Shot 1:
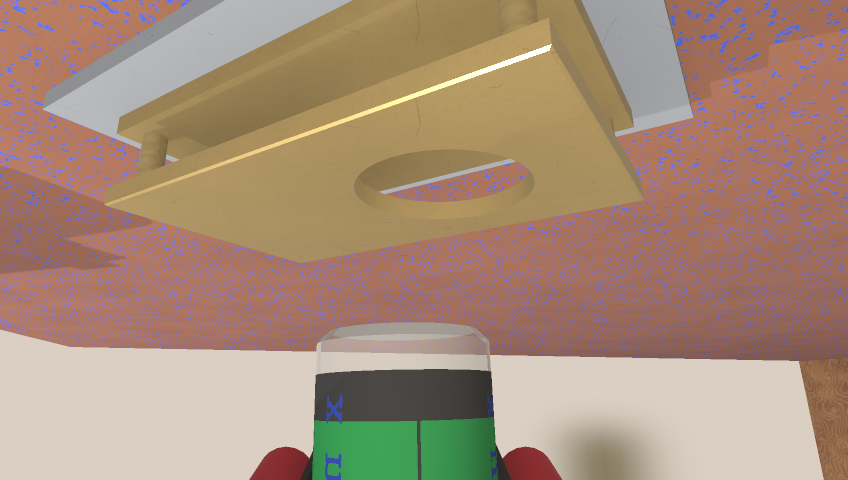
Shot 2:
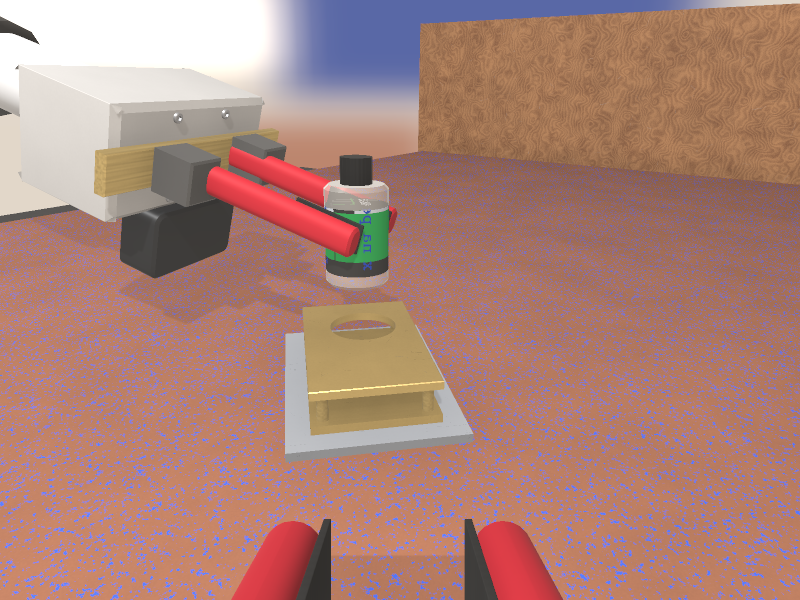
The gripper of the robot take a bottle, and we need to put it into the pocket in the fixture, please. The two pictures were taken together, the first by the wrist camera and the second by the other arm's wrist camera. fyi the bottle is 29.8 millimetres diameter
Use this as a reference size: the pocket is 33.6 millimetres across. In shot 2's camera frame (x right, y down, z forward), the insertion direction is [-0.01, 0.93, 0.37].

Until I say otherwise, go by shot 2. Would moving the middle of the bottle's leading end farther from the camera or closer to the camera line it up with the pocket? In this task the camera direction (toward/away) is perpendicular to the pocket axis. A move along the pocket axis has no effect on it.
Farther
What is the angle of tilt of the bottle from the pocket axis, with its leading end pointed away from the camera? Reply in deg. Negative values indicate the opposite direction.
-1
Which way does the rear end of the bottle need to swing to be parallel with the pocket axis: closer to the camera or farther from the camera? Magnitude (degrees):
1 degree closer
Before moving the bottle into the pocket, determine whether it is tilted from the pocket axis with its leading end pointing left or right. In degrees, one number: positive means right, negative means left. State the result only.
0
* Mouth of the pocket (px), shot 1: (443, 189)
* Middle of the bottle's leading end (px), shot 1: (403, 332)
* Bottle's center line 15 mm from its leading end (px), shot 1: (404, 422)
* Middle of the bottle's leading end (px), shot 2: (357, 281)
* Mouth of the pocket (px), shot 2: (363, 325)
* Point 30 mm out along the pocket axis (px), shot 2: (362, 270)
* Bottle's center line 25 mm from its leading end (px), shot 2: (356, 231)
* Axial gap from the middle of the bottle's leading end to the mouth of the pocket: 27 mm
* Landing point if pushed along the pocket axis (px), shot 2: (358, 331)
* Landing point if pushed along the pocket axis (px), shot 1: (403, 192)
